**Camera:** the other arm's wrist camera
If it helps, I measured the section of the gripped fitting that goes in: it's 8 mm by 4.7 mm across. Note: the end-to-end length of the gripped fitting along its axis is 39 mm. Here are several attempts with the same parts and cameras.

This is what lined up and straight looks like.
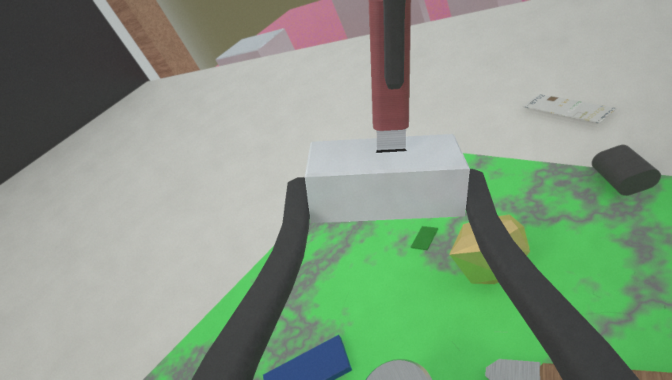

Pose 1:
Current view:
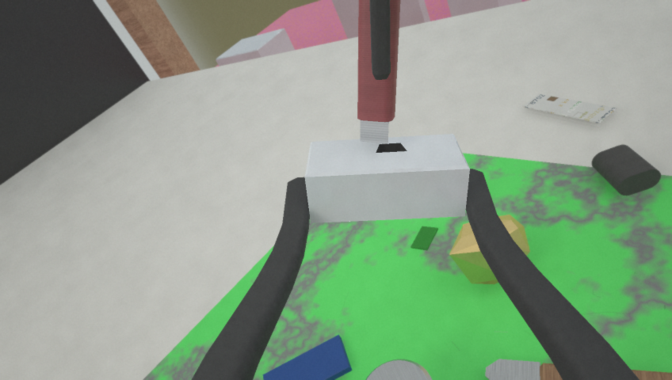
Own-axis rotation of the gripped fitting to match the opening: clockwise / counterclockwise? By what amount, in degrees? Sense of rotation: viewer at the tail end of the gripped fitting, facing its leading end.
Counterclockwise, 15.3 degrees
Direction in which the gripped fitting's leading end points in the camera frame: [0.01, 0.90, 0.43]

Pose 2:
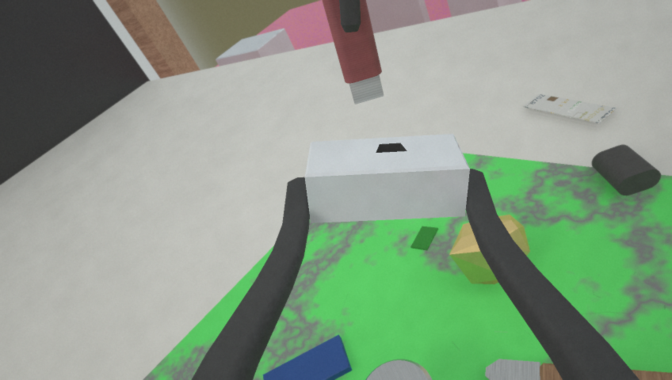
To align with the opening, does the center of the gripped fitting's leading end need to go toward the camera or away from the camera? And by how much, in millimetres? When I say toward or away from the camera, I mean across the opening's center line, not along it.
0 mm
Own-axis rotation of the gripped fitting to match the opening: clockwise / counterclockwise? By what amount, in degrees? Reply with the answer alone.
Clockwise, 5.3 degrees
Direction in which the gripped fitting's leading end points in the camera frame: [0.27, 0.77, 0.57]
